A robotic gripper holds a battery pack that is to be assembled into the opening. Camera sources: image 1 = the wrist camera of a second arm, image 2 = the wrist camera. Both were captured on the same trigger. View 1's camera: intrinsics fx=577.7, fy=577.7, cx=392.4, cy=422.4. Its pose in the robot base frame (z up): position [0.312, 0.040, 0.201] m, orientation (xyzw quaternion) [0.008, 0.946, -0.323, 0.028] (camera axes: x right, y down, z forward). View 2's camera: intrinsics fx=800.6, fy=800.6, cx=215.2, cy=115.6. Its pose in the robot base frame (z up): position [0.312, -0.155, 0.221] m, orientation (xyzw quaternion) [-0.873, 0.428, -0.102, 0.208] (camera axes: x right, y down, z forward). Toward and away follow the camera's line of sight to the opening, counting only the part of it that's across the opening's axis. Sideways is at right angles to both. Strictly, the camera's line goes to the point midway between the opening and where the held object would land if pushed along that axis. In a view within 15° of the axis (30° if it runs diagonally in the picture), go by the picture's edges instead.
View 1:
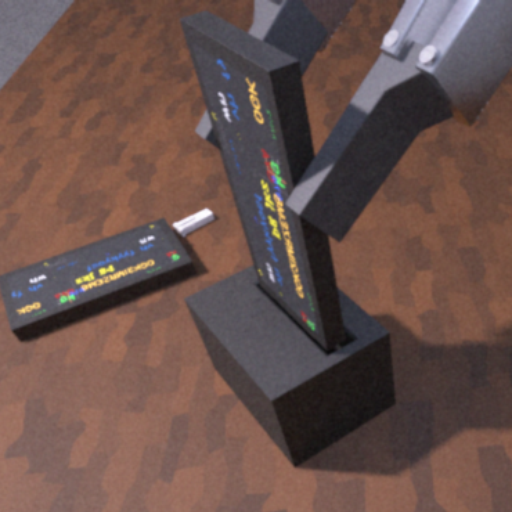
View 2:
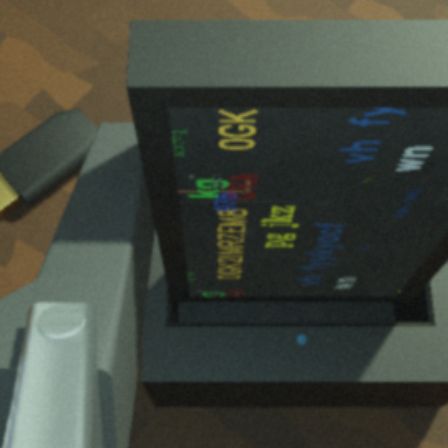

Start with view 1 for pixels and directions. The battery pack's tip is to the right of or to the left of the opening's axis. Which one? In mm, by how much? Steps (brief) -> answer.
Lower end at (300, 310), opening at (302, 309)
Gap along the axis ≈ 2.0 mm
Pushed straight in, it lands at (301, 314)
Its miss has a component of 2.3 px left
Scale that way ≈ 2.46 px/mm
Offset = 2.3 / 2.46 = 0.9 mm
So: left, 0.9 mm

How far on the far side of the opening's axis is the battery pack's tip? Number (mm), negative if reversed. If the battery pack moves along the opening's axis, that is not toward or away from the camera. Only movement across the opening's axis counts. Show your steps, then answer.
View 1: lower end at (300, 310), opening at (302, 309)
View 2: lower end at (290, 281), opening at (299, 292)
Let g be the gap along the axis, d the offset away from view 1's camera, and s the offset to the right in view 1
s ≈ -0.9 mm
In view 1 it looks -0.2 mm out along the axis: 0.77 g + 0.64 d = -0.2
In view 2 it looks -2.7 mm across the axis (right is positive): 1.0 d - 0.01 s = -2.7
Solving: g = 2.0 mm, d = -2.7 mm
So: -2.7
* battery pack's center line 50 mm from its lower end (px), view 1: (273, 197)
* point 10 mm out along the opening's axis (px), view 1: (298, 290)
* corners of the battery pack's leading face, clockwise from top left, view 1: (259, 283), (277, 275), (346, 339), (327, 350)
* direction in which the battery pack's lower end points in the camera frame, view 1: [0.06, 0.61, 0.79]
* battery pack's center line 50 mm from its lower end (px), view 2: (315, 201)
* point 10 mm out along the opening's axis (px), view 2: (303, 280)
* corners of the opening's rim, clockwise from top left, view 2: (172, 264), (423, 264), (430, 322), (170, 322)
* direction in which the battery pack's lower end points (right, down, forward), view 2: [0.00, 0.45, 0.89]
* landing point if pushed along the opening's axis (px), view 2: (289, 284)

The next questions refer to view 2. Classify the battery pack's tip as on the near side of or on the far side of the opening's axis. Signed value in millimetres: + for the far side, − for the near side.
1.0

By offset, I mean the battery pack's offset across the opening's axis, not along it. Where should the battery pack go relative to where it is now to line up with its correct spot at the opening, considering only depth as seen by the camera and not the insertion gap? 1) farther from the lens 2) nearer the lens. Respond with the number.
2
